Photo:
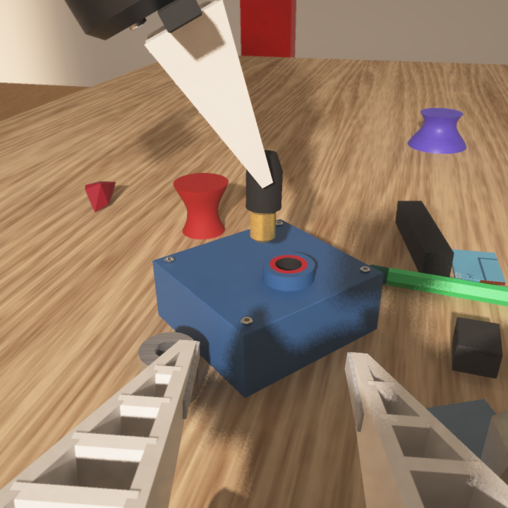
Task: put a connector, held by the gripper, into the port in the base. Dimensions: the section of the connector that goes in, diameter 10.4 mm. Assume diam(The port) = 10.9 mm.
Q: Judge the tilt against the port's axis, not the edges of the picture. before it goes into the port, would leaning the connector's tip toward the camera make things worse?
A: yes

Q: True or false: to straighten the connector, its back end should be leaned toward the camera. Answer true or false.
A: true

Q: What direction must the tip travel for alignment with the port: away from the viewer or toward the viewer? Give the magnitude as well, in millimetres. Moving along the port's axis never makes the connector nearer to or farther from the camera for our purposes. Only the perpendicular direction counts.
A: Toward, 6.5 mm

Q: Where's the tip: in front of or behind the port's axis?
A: Behind

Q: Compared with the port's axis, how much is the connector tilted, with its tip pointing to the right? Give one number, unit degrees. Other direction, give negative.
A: -1

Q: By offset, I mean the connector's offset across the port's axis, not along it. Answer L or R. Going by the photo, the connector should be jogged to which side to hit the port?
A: R

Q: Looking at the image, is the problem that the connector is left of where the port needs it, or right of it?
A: It's left of it.
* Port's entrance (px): (288, 264)
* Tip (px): (262, 239)
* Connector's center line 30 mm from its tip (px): (264, 168)
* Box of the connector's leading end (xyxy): [253, 236, 271, 242]
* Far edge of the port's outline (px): (288, 257)
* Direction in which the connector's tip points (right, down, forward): [-0.02, 0.91, 0.42]
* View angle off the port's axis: 61°
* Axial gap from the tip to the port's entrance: 7.9 mm
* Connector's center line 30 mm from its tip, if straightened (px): (262, 169)
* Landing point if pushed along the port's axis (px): (262, 256)
